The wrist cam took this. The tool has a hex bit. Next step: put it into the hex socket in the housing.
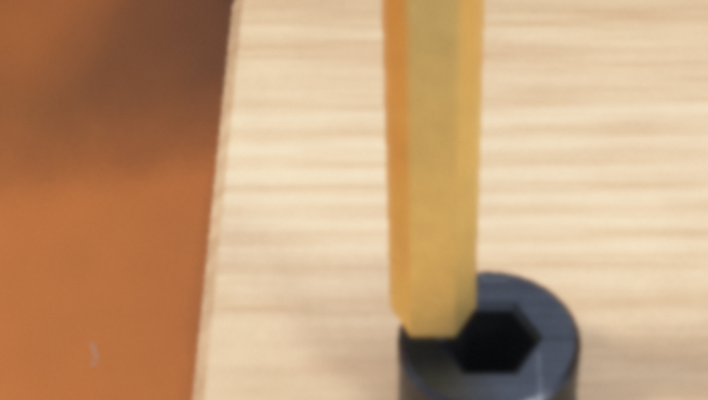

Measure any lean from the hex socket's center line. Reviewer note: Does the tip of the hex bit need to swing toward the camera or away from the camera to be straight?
The tip needs to swing 2° toward the camera.

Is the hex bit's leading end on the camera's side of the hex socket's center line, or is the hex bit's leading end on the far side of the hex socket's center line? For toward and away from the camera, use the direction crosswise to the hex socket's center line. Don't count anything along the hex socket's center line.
Far side

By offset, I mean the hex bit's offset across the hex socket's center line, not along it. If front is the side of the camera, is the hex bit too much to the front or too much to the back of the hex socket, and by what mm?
Too much to the back, 1 mm.
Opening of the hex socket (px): [489, 337]
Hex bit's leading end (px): [432, 309]
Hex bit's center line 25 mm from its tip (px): [433, 25]
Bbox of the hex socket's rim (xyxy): [445, 306, 533, 369]
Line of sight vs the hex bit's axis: 37°
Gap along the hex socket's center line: 2 mm
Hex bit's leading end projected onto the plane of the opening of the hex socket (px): [432, 327]
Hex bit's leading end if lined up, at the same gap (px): [489, 319]
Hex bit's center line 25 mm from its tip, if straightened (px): [431, 15]
